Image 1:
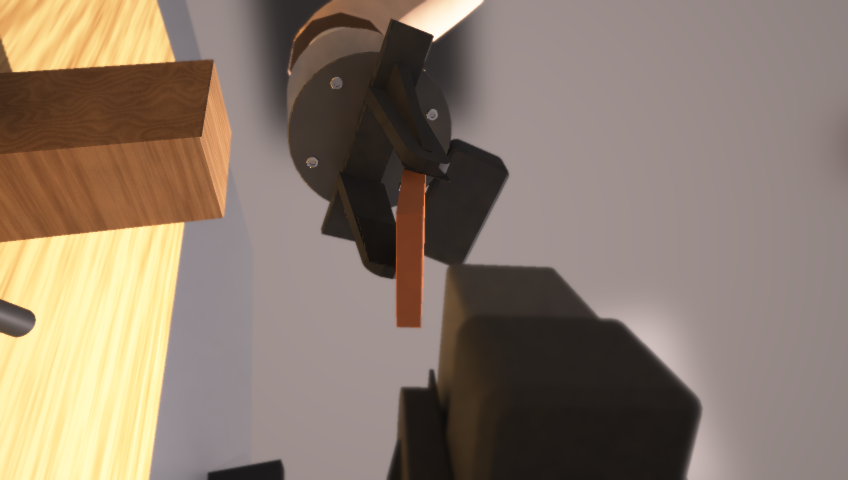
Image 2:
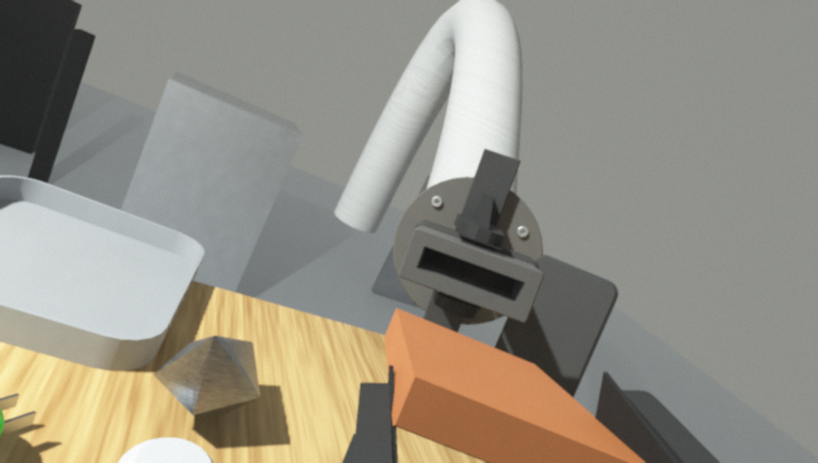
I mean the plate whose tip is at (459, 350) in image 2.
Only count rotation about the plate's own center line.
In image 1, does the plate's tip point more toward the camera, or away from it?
Toward
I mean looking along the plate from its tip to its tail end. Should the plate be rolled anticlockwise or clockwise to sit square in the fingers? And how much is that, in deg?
20° clockwise
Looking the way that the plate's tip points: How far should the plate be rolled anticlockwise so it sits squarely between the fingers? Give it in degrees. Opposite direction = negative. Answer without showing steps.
20
